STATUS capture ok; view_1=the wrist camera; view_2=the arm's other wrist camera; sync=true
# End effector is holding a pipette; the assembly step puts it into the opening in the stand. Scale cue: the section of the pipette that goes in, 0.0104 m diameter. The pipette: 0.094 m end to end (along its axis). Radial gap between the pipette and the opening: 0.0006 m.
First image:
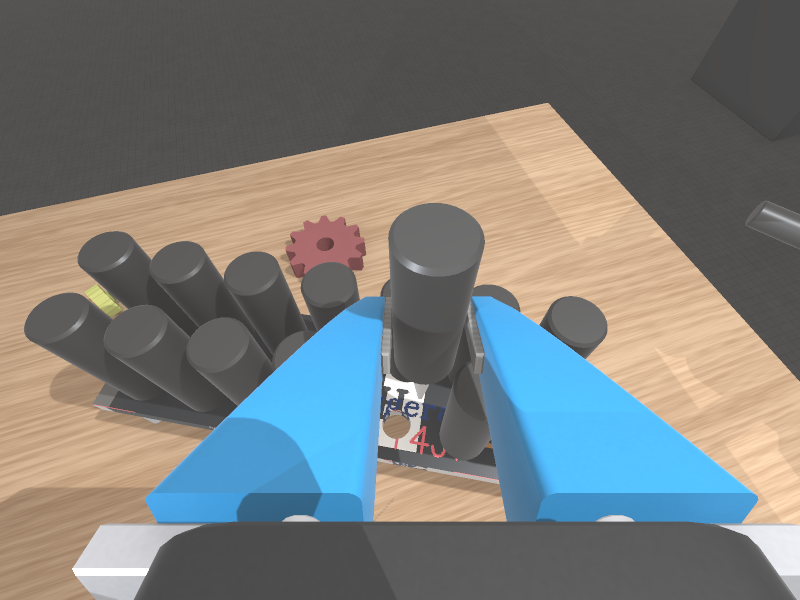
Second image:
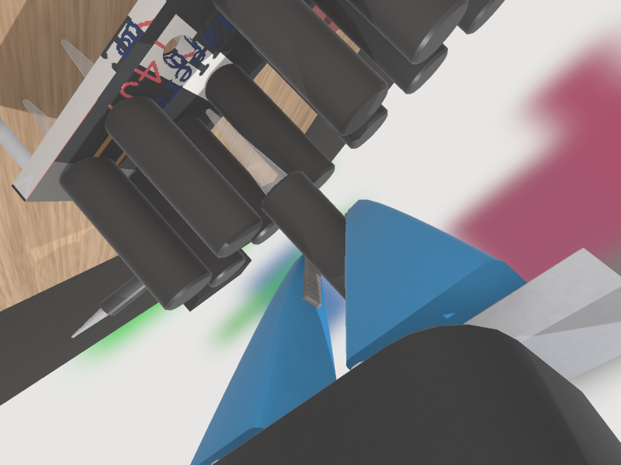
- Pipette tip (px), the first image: (420, 396)
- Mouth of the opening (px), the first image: (396, 424)
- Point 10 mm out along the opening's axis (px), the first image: (395, 417)
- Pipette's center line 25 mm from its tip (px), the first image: (422, 372)
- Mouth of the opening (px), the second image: (179, 52)
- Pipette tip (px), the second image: (208, 111)
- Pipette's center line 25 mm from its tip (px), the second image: (256, 162)
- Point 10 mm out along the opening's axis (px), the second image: (199, 74)
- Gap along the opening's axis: 14.9 mm
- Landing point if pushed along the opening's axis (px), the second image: (180, 81)
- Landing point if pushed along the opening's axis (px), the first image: (419, 408)
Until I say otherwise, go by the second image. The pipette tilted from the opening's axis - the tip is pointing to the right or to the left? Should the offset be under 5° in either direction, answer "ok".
ok
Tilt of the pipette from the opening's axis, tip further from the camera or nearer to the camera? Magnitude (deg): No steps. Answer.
Nearer, 0.4°
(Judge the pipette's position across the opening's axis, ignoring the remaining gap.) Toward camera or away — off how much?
9.5 mm away from the camera.
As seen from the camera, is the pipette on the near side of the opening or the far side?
far
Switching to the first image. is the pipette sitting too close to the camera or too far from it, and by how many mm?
too far from the camera, 6.7 mm
